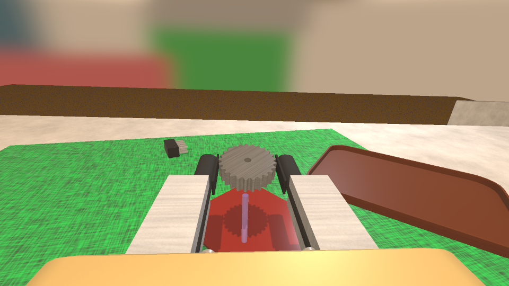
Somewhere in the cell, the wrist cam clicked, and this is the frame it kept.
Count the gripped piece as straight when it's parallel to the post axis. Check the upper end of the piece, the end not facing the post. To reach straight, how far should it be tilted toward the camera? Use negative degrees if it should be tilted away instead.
-12°
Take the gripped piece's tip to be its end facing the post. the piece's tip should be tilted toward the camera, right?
yes
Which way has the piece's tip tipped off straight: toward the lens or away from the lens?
Away from the lens, by 12°.
